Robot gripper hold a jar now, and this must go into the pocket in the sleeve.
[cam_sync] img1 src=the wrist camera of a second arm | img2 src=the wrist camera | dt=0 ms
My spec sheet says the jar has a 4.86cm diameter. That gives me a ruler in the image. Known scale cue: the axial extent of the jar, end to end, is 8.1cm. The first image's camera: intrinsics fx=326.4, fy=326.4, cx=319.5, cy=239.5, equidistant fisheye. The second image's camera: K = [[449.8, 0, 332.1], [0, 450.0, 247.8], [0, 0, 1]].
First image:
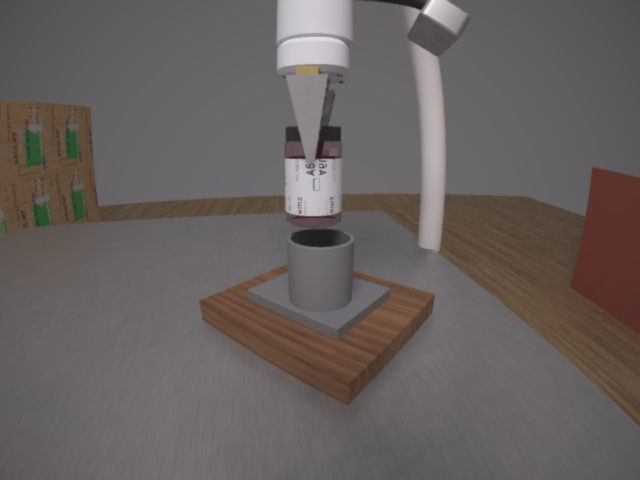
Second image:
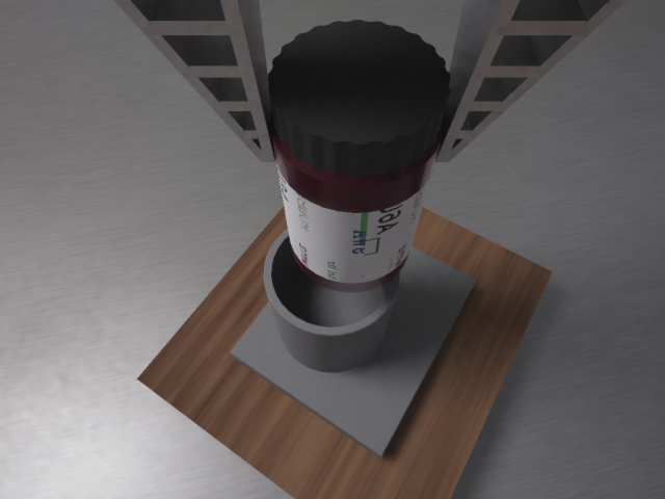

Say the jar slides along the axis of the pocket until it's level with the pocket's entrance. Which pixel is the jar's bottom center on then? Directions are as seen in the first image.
(313, 234)

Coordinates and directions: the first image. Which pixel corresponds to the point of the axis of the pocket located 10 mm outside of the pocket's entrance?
(320, 226)

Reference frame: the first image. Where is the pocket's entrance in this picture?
(320, 237)

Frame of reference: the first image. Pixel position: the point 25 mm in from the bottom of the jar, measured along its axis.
(313, 192)

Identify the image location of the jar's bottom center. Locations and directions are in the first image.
(313, 220)

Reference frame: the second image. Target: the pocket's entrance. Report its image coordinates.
(331, 269)

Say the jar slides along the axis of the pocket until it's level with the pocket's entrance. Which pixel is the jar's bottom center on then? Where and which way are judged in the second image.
(349, 255)

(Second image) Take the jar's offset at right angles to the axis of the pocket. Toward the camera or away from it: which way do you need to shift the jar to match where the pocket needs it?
Toward

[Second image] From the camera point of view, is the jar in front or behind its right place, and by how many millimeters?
Behind, 7 mm

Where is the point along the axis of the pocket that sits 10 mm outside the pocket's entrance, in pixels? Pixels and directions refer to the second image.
(331, 258)

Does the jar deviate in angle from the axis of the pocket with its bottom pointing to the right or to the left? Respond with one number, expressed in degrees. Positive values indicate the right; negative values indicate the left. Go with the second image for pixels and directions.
0

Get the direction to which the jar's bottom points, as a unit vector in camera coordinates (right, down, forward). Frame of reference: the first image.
[0.00, 0.95, 0.31]

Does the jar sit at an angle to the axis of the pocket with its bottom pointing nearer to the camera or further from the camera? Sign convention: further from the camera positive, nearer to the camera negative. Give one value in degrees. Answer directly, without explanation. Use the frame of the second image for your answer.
0

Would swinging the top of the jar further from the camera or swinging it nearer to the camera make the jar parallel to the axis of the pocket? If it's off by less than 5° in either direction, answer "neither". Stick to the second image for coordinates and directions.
neither

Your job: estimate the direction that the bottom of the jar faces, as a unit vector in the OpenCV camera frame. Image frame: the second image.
[0.01, 0.50, 0.87]

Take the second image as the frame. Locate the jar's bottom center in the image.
(350, 240)

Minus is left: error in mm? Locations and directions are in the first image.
-6 mm
